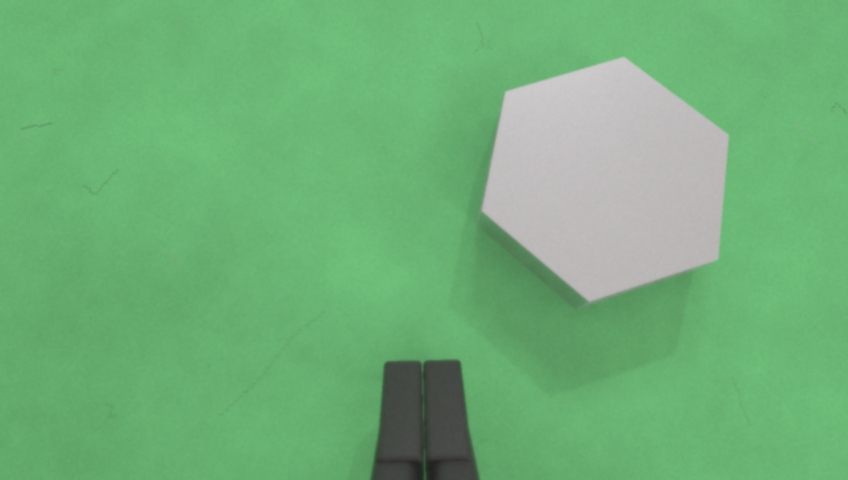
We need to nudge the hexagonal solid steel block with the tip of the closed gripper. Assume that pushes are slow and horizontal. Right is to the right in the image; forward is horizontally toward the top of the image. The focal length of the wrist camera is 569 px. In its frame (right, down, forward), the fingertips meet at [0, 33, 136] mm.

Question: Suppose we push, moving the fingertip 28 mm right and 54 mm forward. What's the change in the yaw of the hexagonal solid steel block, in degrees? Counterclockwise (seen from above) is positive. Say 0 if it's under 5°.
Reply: -24
